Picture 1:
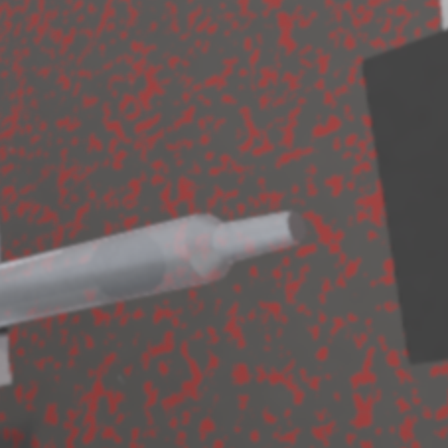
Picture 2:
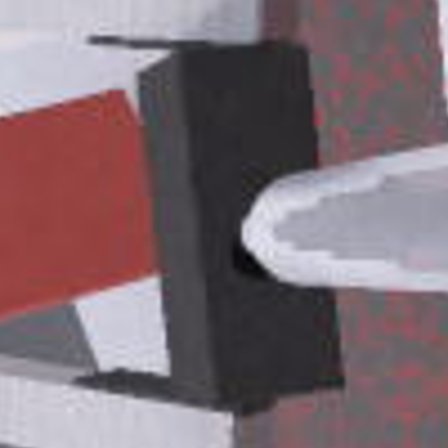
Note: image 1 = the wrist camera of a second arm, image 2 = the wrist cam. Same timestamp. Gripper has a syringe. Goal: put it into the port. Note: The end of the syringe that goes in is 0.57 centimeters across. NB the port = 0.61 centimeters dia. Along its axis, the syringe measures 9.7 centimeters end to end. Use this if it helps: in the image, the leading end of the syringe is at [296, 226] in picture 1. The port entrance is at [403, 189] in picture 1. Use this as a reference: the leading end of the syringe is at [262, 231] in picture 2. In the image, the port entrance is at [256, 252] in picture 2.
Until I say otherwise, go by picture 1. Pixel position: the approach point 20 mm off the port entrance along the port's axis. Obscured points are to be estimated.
[285, 220]
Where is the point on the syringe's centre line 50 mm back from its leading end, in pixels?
[39, 286]
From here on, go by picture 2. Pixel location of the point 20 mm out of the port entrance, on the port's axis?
[318, 247]
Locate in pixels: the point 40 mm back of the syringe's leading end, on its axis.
[392, 222]
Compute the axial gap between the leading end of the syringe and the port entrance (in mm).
15.3 mm
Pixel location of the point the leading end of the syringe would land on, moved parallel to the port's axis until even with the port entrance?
[219, 236]
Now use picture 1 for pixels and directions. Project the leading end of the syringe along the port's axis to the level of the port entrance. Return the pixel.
[391, 202]
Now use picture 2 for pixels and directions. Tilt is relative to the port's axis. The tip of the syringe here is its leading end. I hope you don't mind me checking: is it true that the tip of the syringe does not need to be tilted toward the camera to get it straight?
No
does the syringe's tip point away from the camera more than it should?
yes
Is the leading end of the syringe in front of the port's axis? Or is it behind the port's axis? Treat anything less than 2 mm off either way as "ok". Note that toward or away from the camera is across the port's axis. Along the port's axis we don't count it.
In front
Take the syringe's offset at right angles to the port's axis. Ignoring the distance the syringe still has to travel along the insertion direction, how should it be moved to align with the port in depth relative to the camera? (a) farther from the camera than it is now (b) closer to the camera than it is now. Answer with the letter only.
a
